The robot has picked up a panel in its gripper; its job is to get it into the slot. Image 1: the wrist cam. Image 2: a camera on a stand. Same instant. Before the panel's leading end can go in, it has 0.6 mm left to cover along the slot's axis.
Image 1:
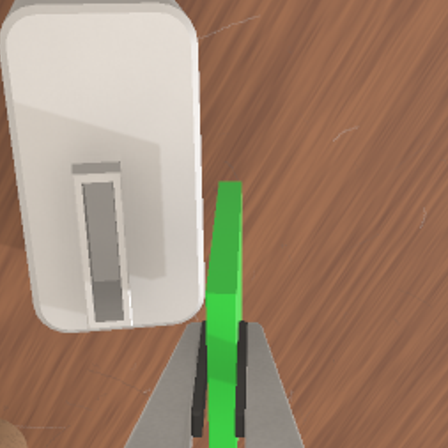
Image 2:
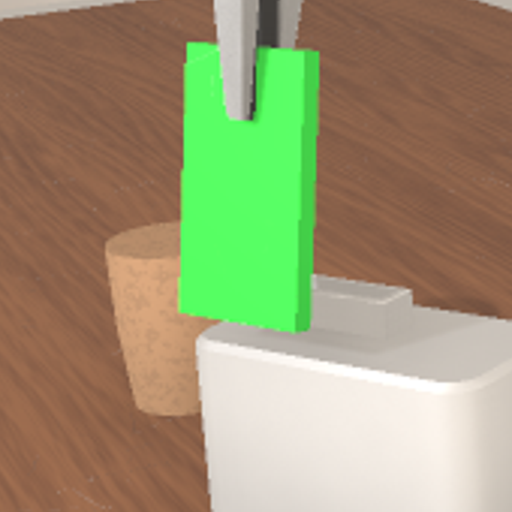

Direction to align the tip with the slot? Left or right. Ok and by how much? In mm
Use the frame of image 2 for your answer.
19.5 mm right

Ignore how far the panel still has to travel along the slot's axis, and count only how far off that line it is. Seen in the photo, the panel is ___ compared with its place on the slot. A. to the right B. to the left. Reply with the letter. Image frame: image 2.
B

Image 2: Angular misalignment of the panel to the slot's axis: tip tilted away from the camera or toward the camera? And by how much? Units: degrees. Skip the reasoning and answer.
8° toward

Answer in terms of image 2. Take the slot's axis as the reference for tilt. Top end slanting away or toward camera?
away

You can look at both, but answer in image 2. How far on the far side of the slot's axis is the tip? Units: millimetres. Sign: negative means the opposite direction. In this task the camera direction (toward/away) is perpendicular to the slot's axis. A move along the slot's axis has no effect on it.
-22.4
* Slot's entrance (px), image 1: (103, 254)
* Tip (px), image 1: (230, 248)
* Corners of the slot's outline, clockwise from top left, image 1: (81, 183), (113, 181), (124, 320), (95, 322)
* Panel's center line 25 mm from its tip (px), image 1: (227, 294)
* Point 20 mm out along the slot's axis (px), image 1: (106, 291)
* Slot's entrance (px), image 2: (328, 284)
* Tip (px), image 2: (243, 321)
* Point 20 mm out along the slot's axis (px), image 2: (321, 200)
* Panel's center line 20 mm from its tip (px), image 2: (246, 229)
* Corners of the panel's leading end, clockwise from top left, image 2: (178, 312), (194, 310), (310, 330), (295, 333)
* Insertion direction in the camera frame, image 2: [0.07, 0.97, 0.21]
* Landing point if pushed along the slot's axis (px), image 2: (243, 324)
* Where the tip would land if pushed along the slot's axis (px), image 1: (230, 247)

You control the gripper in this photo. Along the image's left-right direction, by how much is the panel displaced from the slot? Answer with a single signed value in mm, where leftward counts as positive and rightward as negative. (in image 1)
-29.2 mm
